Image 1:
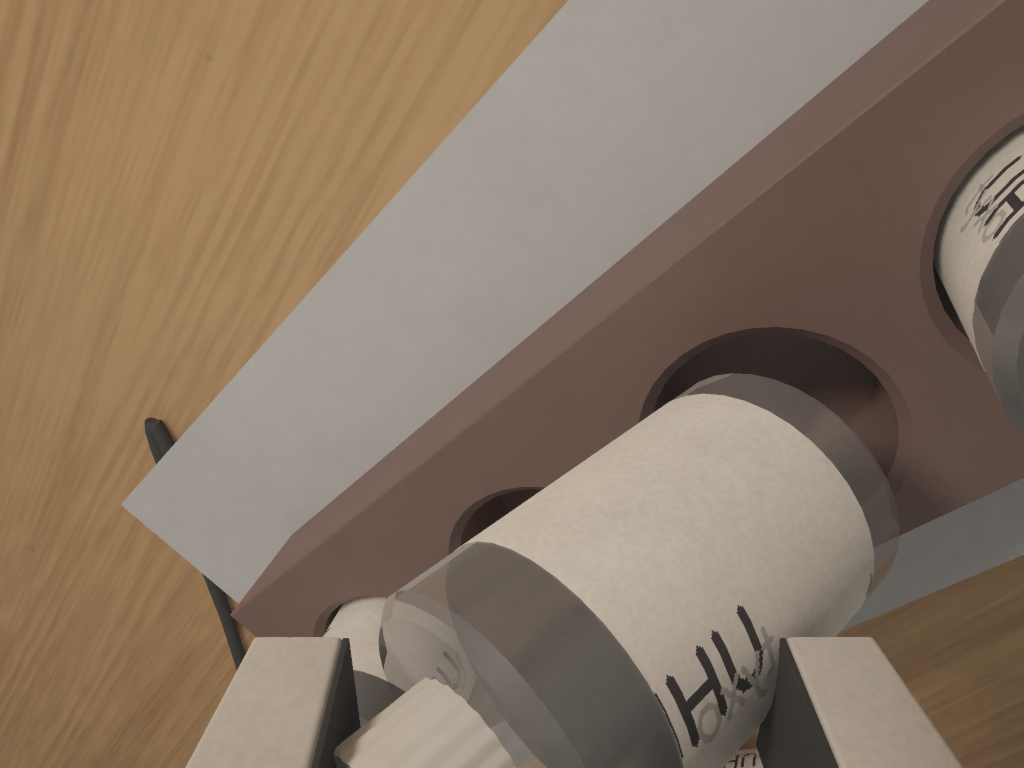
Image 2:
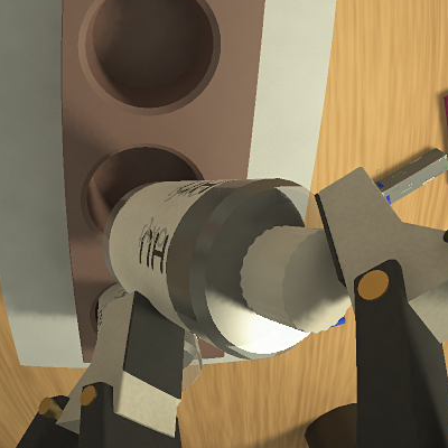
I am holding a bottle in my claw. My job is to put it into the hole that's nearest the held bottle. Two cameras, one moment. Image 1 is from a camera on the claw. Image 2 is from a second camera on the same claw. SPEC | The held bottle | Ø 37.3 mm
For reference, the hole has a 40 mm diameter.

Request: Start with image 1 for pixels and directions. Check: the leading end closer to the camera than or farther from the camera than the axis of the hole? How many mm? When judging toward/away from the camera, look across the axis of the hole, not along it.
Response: 5.1 mm closer
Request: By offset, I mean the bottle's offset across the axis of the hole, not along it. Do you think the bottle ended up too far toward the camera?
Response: Yes
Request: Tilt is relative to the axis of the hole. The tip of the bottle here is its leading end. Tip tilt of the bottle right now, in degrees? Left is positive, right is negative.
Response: -32°
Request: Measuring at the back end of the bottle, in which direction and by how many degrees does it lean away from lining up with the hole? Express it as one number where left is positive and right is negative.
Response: +32°
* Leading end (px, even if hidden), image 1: (776, 484)
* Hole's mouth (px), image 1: (769, 445)
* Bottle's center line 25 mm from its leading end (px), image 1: (670, 578)
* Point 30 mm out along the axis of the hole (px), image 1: (769, 566)
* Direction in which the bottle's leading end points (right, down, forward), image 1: [0.73, -0.42, 0.54]
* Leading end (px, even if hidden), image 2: (158, 241)
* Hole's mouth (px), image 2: (144, 203)
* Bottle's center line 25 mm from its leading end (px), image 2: (197, 252)
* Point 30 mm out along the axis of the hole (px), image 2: (150, 253)
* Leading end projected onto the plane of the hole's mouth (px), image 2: (154, 213)
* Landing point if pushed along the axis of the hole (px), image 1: (775, 420)
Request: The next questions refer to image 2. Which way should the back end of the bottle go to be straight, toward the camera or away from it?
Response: Away from the camera, by 24°.
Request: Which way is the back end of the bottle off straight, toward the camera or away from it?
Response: Toward the camera, by 24°.
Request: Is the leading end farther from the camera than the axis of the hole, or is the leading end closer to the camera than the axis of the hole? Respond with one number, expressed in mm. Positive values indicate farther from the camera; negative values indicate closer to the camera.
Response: 4.2
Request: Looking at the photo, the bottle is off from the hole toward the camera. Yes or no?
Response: No
